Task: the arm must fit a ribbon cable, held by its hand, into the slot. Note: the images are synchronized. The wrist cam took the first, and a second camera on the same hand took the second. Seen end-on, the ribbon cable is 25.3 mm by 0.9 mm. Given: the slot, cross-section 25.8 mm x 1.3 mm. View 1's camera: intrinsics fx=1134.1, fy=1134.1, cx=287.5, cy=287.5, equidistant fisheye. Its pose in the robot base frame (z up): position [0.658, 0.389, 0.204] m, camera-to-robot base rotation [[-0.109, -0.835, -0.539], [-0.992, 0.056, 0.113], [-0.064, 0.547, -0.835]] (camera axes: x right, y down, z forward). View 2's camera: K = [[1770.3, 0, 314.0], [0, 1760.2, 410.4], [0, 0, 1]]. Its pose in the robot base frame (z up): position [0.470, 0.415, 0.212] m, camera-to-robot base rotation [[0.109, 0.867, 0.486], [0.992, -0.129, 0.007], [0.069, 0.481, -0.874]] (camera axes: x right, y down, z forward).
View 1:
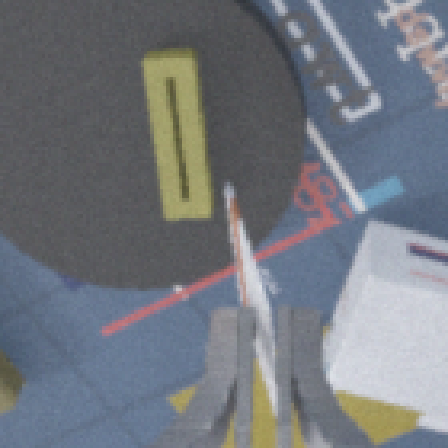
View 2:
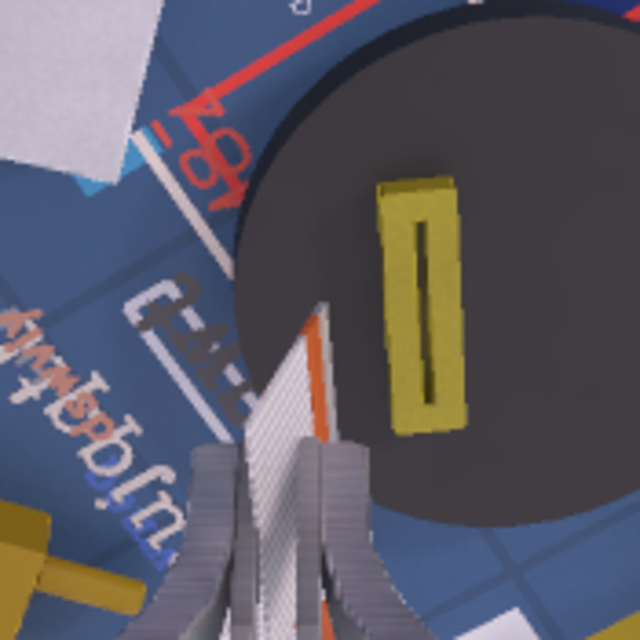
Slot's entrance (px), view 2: (424, 316)
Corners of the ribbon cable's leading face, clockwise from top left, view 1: (224, 185), (230, 184), (245, 302), (241, 303)
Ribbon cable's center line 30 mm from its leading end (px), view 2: (267, 535)
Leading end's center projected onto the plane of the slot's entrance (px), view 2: (312, 290)
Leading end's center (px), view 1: (235, 246)
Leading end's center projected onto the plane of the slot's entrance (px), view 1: (252, 161)
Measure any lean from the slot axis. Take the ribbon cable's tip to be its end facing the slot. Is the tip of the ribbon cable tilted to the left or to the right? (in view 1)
The tip is tilted to the left.
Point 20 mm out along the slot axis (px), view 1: (161, 190)
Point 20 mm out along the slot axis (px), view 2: (446, 390)
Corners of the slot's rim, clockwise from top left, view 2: (414, 222), (425, 221), (434, 404), (424, 405)
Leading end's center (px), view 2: (331, 411)
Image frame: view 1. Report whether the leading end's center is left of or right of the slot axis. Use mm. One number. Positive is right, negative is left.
14.7
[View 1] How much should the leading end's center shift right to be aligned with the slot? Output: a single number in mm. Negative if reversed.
-14.7
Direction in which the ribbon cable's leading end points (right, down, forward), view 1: [-0.22, -0.61, 0.76]
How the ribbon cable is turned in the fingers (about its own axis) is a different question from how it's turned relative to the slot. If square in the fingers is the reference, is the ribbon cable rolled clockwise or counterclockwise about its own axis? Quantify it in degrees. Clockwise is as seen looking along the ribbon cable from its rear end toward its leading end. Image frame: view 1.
Counterclockwise, 4°
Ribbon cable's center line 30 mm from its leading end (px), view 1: (272, 366)
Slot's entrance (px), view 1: (178, 140)
